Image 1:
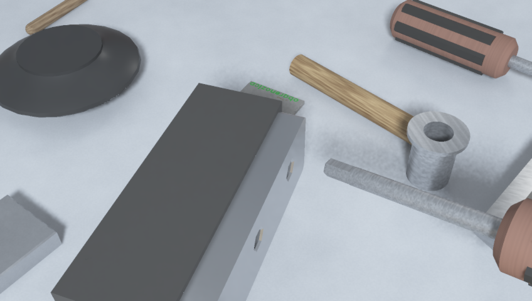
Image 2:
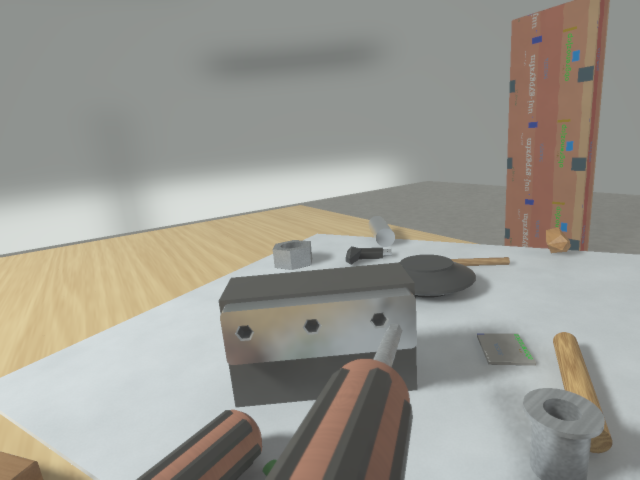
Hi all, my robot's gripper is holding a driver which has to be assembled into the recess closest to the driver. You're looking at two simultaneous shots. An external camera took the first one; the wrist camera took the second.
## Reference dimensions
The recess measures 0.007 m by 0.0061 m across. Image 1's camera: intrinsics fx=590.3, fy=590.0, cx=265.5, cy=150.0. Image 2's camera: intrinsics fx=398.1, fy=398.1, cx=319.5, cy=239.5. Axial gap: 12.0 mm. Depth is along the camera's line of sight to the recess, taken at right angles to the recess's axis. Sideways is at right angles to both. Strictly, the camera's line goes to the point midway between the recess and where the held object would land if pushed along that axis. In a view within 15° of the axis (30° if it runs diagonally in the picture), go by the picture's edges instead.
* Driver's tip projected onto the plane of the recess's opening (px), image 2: [389, 317]
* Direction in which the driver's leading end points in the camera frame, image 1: [-0.77, -0.29, 0.57]
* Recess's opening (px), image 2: [379, 320]
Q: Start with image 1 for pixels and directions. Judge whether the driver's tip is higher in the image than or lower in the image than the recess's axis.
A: Higher
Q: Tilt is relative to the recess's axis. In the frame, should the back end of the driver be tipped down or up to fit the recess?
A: up
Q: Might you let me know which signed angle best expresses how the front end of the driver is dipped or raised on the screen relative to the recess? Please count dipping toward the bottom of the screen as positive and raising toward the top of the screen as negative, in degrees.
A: -5.9°
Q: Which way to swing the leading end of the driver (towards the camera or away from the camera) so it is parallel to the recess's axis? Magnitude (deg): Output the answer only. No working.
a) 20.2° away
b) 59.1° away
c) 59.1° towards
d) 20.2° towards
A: d
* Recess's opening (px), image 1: [290, 169]
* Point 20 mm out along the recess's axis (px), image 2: [388, 342]
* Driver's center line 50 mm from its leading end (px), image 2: [376, 378]
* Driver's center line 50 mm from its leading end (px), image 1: [470, 219]
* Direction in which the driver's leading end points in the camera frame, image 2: [0.29, -0.08, 0.95]
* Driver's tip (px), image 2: [394, 329]
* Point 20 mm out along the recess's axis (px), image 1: [347, 184]
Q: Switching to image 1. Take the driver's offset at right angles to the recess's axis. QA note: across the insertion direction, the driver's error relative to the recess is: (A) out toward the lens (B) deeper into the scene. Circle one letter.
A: B
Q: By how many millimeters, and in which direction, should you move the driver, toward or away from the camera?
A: 2.3 mm toward the camera
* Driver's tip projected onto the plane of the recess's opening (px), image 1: [294, 158]
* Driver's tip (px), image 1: [328, 166]
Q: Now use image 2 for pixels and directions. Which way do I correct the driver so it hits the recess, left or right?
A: left
